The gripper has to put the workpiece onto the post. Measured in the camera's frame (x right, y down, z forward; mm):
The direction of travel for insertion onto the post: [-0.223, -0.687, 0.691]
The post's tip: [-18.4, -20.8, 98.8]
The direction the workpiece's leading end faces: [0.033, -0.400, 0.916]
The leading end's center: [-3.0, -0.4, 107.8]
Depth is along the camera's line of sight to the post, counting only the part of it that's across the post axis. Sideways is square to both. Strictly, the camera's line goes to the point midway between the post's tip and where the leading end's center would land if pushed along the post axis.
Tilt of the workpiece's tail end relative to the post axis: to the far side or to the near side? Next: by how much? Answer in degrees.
Near side, 23°
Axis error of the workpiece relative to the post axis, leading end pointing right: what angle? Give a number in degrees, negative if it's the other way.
11
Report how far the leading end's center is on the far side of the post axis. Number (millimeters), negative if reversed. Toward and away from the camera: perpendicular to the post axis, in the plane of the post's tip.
22
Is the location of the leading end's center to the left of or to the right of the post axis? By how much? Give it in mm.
Right, 11 mm
